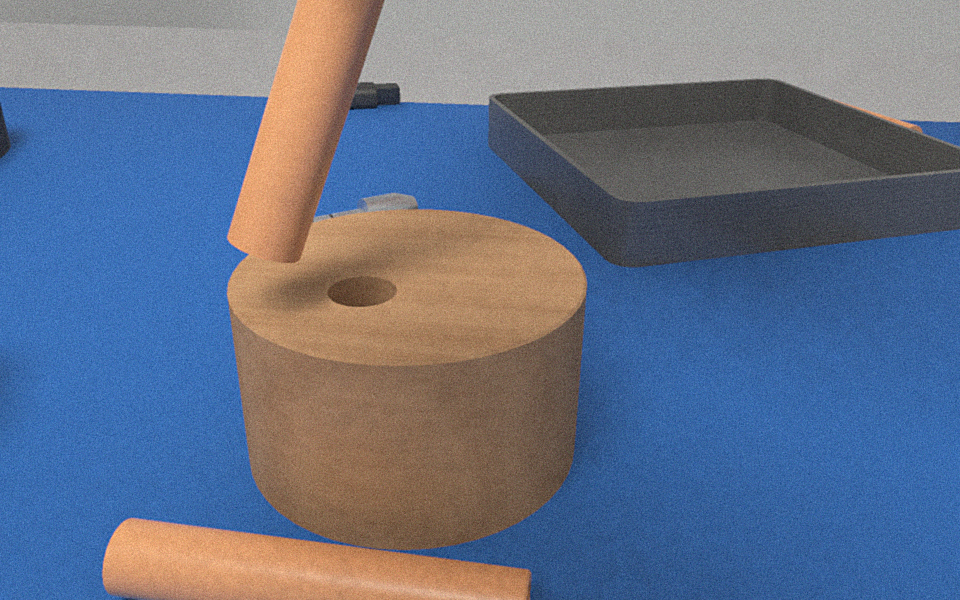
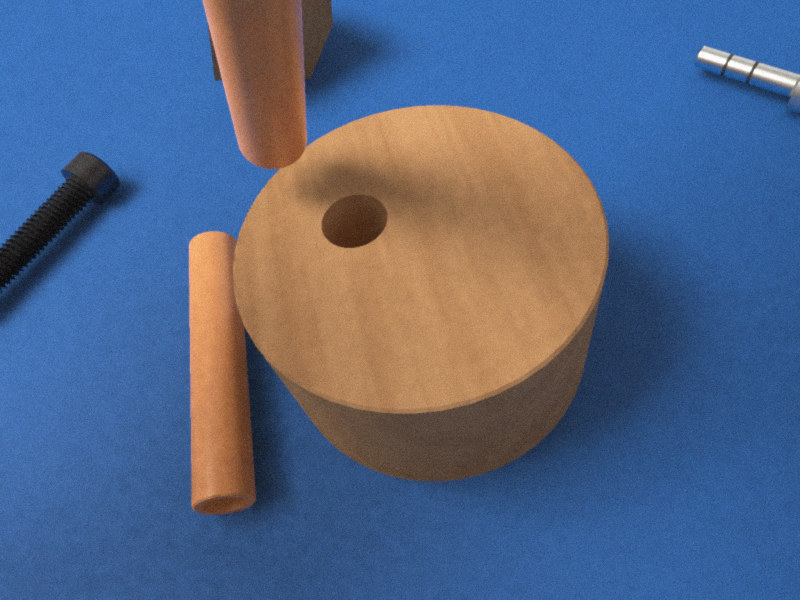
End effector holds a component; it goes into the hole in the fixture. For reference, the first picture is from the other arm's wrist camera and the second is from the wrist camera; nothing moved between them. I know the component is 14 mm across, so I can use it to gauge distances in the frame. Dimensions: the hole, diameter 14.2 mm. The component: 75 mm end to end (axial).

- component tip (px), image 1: x=264, y=247
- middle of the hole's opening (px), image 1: x=362, y=291
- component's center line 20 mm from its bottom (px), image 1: x=295, y=147
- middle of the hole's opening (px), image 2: x=354, y=220
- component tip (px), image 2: x=272, y=138
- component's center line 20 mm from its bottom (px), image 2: x=264, y=79
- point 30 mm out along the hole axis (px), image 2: x=317, y=110
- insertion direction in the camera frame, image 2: [0.15, 0.52, 0.84]
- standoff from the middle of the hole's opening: 13.7 mm
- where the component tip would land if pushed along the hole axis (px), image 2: x=292, y=183
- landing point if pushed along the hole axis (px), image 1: x=271, y=311
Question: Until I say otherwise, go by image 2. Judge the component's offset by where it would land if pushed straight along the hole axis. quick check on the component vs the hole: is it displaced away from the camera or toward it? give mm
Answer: away from the camera, 16.5 mm
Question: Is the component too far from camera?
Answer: Yes
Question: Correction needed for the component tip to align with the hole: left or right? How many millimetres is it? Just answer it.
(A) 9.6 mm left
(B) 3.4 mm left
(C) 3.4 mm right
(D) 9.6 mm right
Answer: D
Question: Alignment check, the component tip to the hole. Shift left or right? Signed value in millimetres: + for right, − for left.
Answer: 9.6
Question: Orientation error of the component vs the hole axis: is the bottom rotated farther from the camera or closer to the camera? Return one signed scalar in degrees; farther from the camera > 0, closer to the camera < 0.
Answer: 20
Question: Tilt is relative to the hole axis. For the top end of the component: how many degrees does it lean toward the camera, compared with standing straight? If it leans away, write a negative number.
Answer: +20°
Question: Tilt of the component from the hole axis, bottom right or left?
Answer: left
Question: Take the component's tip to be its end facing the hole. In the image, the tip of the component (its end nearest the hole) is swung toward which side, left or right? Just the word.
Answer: left
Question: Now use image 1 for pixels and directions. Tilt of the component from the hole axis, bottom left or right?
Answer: left
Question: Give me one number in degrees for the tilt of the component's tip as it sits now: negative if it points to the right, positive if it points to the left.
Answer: +21°
